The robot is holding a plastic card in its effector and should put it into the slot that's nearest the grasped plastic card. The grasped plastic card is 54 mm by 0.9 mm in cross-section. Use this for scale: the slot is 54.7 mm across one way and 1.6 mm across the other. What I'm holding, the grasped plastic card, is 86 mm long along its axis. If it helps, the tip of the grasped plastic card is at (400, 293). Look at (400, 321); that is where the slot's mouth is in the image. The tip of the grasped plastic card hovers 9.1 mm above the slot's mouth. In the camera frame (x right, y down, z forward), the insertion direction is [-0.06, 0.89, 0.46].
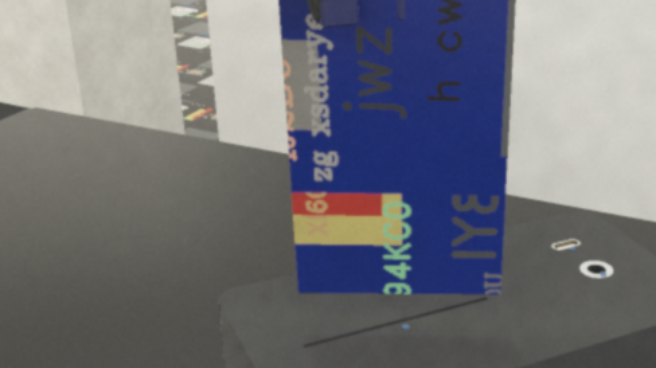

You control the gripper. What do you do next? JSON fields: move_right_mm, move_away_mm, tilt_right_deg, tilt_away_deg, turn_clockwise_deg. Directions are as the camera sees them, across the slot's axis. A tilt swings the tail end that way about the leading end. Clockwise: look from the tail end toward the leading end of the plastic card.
{"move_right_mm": -0.1, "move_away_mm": 0.3, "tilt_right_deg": 0, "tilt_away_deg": 1, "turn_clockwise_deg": -27}
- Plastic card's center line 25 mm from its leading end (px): (399, 212)
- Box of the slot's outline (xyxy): [305, 297, 486, 347]
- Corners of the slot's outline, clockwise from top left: (305, 344), (483, 297), (486, 300), (307, 347)
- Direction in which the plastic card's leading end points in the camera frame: [-0.06, 0.88, 0.48]
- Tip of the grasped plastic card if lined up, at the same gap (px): (400, 292)
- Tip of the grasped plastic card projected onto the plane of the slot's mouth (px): (400, 321)
